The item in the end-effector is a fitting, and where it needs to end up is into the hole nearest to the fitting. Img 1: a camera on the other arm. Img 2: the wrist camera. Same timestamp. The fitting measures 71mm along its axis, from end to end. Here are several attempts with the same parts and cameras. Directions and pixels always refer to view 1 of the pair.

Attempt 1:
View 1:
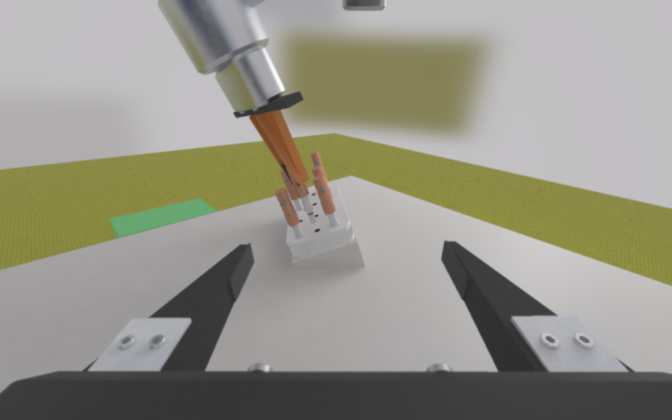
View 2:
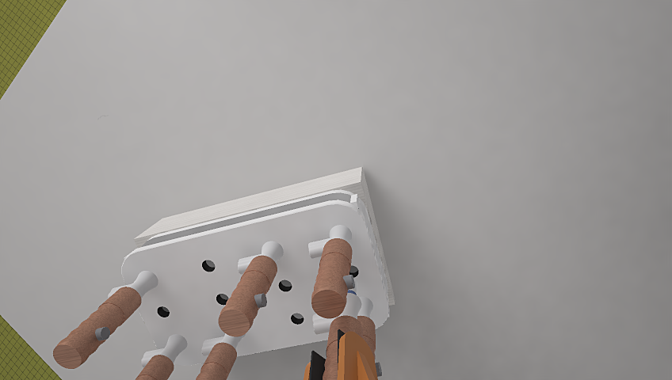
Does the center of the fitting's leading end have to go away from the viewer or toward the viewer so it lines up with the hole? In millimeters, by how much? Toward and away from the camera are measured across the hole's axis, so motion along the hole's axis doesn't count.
0.0 mm
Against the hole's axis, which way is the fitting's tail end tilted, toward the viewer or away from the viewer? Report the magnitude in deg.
0°

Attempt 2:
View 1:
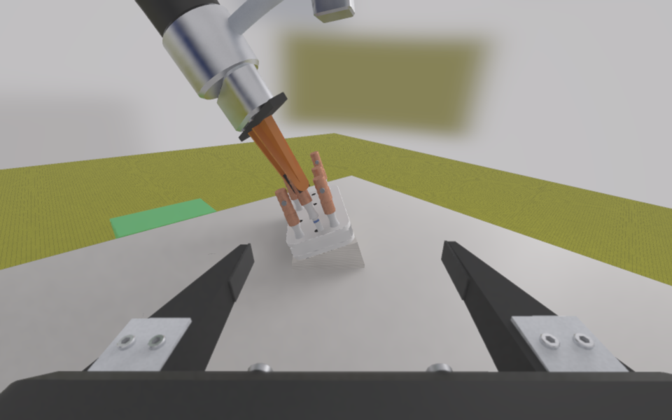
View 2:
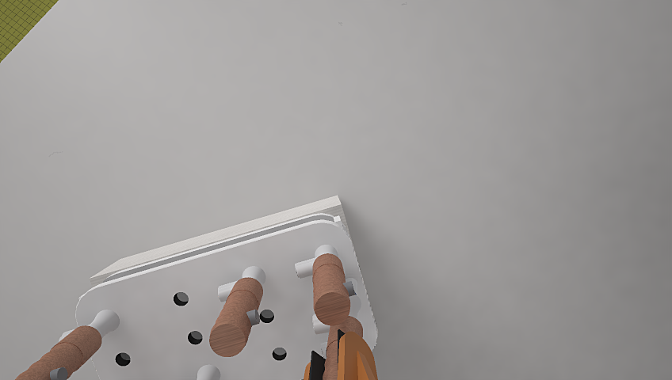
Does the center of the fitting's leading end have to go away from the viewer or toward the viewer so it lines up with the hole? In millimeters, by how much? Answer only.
7.6 mm away
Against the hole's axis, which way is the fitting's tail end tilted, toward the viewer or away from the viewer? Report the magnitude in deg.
12° away

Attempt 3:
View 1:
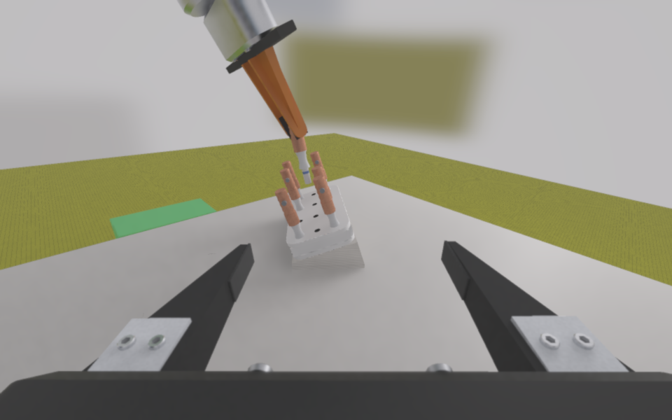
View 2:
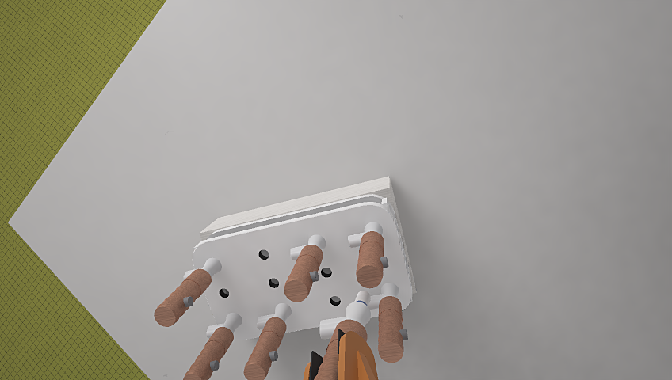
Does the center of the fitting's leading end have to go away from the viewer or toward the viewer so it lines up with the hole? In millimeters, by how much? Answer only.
4.5 mm toward
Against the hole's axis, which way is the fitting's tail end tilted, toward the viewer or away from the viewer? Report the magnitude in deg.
3° away

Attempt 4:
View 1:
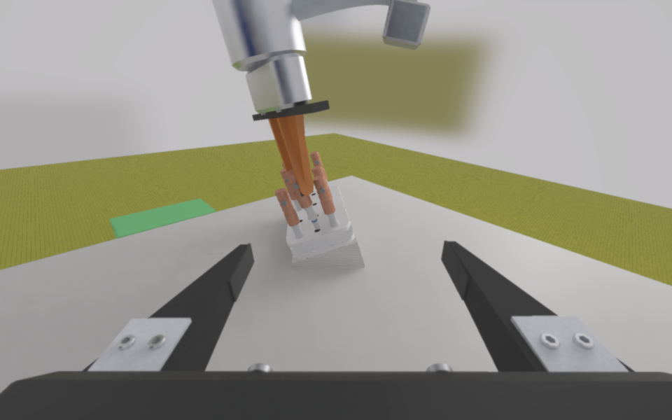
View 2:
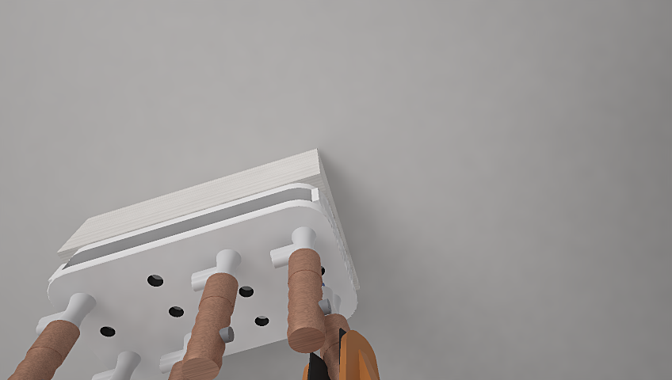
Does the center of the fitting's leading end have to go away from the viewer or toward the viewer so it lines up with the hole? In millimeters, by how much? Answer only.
1.8 mm toward
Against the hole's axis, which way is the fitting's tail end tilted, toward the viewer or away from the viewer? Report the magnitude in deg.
10° toward

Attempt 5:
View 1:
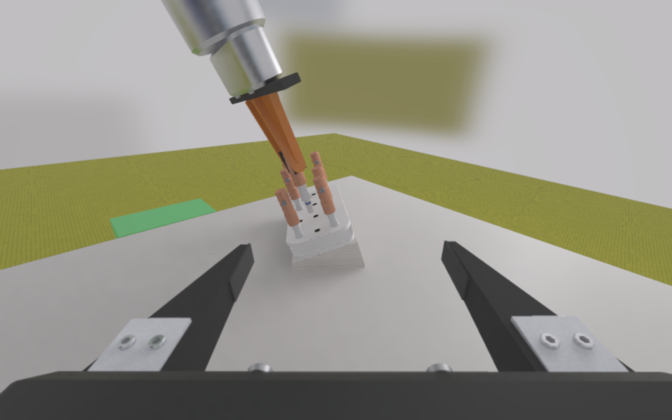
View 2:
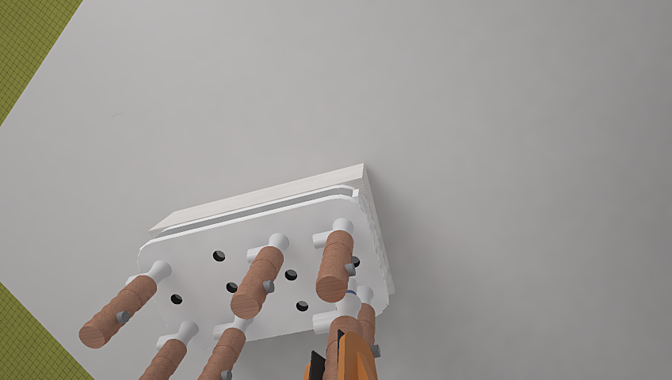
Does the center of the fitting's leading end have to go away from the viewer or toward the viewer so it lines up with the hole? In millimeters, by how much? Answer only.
0.5 mm away
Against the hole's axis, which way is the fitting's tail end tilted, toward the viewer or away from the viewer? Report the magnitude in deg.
1° toward
